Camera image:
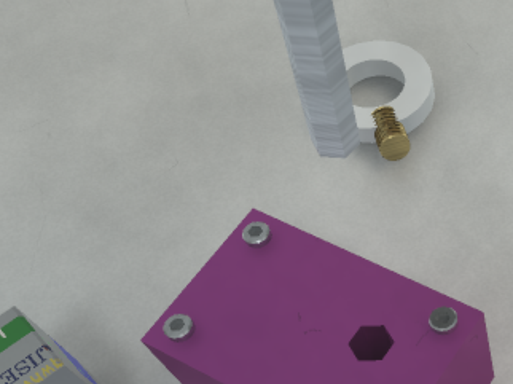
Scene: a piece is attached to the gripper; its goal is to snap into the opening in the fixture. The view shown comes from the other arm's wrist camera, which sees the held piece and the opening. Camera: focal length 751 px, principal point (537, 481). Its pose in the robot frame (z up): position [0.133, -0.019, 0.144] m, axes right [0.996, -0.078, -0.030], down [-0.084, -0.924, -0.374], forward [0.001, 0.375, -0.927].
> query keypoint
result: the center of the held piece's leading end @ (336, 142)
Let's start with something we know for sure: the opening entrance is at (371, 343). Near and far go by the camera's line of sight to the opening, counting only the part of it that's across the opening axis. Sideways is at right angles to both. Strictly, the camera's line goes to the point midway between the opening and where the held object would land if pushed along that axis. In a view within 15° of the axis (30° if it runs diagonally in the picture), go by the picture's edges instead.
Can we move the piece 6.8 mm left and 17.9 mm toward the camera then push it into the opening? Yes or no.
No. Swing the piece's rear end 5.2 degrees left, pivoting on its lower end. Roll it 3.0 degrees counterclockwise, as seen from its rear end. Then make that move, and push it straight in.
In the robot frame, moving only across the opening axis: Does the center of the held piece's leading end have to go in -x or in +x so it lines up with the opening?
-x
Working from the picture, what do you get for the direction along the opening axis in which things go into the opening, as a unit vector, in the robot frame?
[0.00, 0.00, -1.00]
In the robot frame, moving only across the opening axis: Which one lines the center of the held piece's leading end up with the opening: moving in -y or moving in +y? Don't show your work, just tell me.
-y
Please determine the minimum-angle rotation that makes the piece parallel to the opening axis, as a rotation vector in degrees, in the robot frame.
[1, -5, 0]
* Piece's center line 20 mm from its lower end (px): (308, 23)
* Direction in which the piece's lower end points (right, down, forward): [-0.05, 0.40, 0.91]
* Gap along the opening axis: 28.9 mm
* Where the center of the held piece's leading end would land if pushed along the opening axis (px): (377, 259)
